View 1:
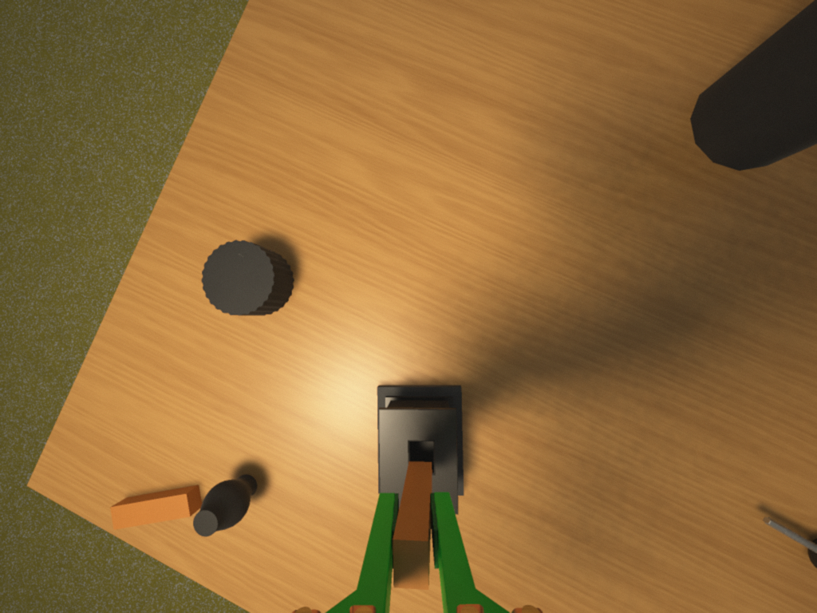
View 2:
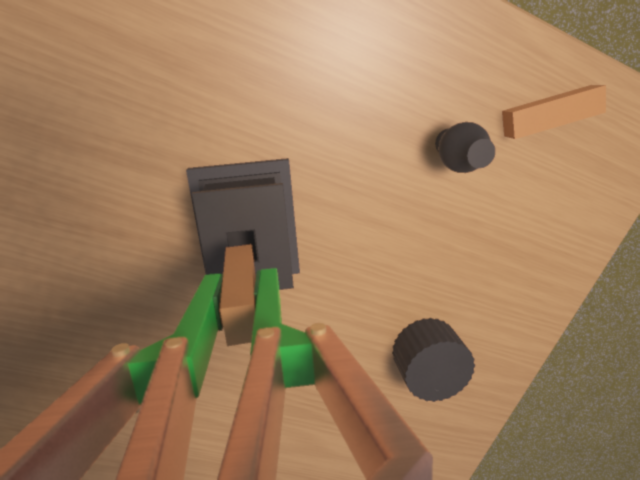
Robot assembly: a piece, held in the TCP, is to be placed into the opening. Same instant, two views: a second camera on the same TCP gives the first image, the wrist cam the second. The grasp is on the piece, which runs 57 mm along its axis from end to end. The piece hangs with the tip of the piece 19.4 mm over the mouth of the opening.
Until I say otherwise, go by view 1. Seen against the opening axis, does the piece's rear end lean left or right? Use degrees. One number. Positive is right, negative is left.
-1
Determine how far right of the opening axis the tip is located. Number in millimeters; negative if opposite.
0.1
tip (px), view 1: x=420, y=477
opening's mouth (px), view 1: x=421, y=457
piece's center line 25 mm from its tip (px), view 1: x=417, y=506
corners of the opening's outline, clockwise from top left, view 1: x=409, y=441, x=433, y=442, x=433, y=473, x=409, y=473
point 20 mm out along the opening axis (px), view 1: x=420, y=475
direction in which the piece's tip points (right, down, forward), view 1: [0.09, 0.03, 0.99]
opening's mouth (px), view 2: x=242, y=248
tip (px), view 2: x=240, y=261
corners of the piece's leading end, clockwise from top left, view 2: x=226, y=247, x=251, y=244, x=255, y=274, x=230, y=277
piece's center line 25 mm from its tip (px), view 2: x=240, y=285
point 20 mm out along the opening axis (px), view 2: x=241, y=264
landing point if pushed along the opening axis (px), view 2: x=242, y=246
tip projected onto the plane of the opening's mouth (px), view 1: x=421, y=460
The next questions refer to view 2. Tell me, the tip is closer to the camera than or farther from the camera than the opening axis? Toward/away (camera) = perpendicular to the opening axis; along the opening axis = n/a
closer
